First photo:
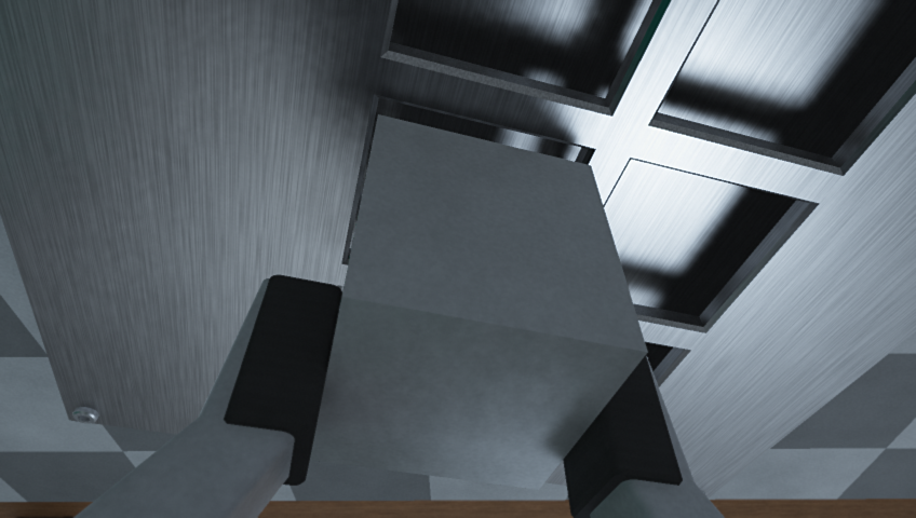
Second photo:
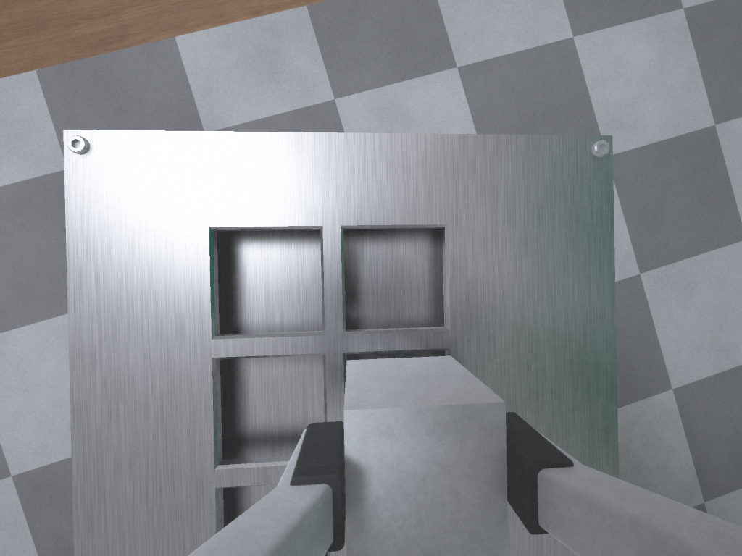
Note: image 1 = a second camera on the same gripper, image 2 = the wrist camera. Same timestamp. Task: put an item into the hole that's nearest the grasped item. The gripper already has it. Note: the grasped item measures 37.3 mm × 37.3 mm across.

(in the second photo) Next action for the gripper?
It's lined up and straight, so slide it straight in.
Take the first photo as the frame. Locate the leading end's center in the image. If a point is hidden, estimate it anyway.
(458, 224)
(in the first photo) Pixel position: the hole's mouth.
(458, 211)
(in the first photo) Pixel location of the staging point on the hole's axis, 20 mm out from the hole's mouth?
(458, 284)
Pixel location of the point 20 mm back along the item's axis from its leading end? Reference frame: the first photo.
(459, 301)
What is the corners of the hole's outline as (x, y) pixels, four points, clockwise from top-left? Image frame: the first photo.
(378, 100), (589, 152), (518, 294), (346, 261)
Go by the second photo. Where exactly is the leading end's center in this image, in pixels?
(400, 410)
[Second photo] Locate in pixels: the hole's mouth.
(398, 404)
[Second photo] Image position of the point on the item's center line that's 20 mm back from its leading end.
(410, 439)
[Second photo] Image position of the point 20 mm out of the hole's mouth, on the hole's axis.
(408, 431)
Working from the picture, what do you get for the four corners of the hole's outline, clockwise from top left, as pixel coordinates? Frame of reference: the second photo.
(346, 355), (448, 351), (450, 452), (348, 458)
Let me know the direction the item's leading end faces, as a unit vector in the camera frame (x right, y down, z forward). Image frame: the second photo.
[-0.07, -0.01, 1.00]
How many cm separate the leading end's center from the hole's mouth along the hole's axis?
0.4 cm
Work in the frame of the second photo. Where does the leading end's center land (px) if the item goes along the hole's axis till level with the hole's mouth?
(398, 405)
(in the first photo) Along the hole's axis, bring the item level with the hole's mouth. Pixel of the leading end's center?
(458, 210)
